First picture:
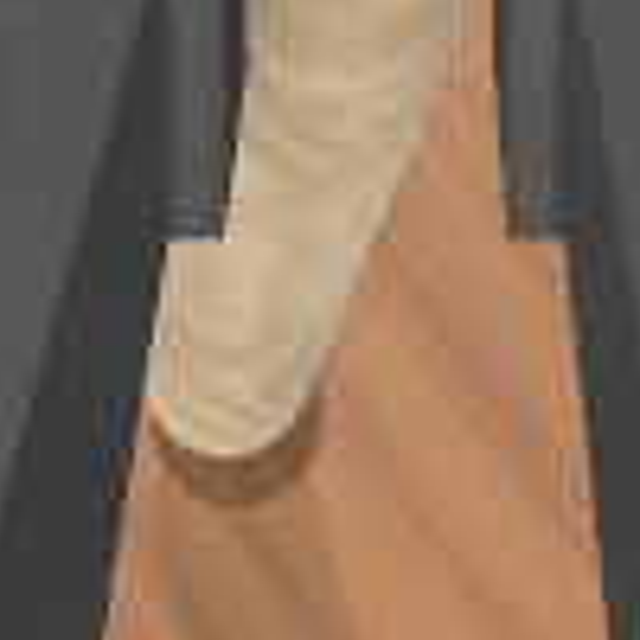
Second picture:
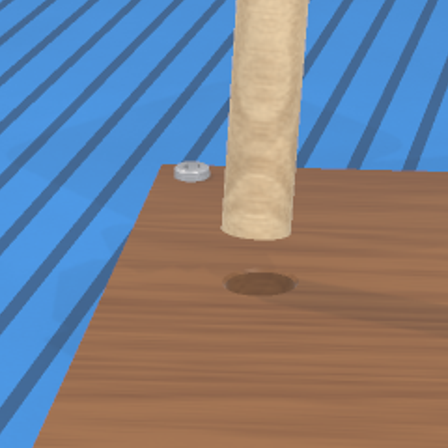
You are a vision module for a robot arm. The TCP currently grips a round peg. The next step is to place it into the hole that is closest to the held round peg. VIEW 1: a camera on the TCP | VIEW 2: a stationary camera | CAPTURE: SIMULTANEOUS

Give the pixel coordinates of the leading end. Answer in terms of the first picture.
(225, 372)

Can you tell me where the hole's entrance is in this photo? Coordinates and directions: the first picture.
(238, 414)

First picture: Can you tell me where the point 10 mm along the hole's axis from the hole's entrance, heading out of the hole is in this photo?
(238, 358)

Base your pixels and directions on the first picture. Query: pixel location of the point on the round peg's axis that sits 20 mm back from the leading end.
(270, 244)

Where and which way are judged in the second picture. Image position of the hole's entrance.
(260, 281)

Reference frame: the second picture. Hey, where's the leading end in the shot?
(256, 230)

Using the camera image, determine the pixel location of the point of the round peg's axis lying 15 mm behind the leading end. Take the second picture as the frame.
(264, 119)

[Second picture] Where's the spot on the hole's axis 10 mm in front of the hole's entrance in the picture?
(259, 211)

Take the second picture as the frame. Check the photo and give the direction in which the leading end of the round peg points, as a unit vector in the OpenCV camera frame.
[-0.08, 0.95, 0.31]

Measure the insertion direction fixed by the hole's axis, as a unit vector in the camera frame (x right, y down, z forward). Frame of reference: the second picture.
[0.00, 0.92, 0.40]

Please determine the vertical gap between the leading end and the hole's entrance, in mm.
7.5

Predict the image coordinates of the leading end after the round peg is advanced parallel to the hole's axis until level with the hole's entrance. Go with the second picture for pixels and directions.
(256, 283)

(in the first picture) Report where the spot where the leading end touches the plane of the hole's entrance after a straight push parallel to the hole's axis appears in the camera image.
(226, 413)

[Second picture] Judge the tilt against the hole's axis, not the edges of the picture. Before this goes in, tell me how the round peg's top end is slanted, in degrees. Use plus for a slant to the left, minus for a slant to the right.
-4°

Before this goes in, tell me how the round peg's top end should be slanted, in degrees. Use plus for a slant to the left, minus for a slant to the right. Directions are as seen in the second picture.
+4°

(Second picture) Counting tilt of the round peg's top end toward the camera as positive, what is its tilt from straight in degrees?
-5°

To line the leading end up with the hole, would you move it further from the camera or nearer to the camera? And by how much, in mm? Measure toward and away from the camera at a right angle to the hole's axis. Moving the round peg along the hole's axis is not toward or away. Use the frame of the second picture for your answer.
0.5 mm further
